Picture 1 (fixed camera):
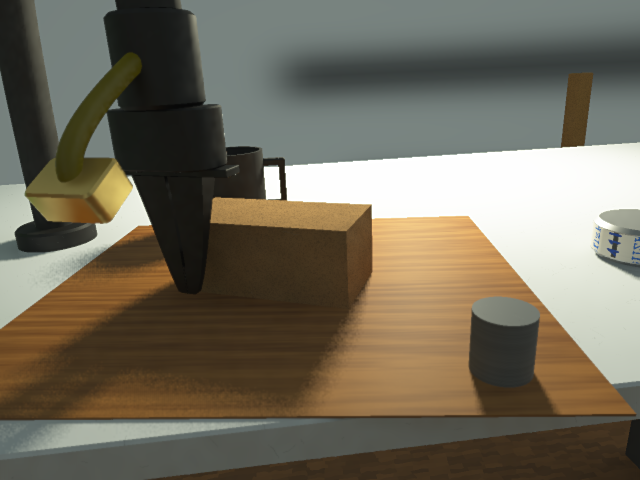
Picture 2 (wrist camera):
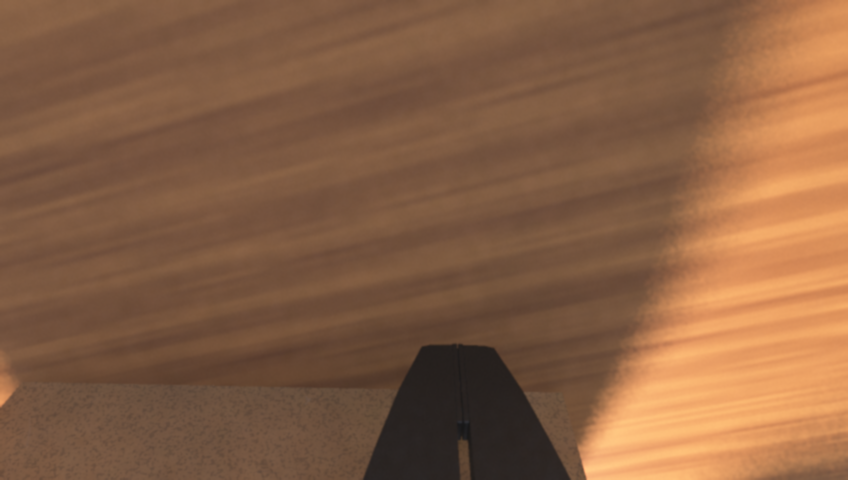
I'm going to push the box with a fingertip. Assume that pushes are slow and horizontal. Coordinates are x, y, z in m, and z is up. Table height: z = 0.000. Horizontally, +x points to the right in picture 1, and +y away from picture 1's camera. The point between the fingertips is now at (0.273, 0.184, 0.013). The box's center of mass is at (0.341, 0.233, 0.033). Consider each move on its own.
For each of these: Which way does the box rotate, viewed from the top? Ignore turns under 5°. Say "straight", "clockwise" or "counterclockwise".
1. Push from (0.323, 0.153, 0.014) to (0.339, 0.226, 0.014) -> straight
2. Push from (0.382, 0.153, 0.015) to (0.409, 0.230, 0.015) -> counterclockwise
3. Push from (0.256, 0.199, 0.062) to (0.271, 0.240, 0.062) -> clockwise
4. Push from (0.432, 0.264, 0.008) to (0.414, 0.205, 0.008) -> clockwise
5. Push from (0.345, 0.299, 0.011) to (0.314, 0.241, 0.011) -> counterclockwise
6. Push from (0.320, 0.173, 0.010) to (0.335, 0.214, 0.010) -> straight
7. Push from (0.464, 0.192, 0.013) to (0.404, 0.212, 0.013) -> straight
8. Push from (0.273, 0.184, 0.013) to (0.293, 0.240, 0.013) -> clockwise
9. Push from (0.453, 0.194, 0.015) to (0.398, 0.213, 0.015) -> straight
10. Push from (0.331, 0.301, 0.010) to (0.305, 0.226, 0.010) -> counterclockwise
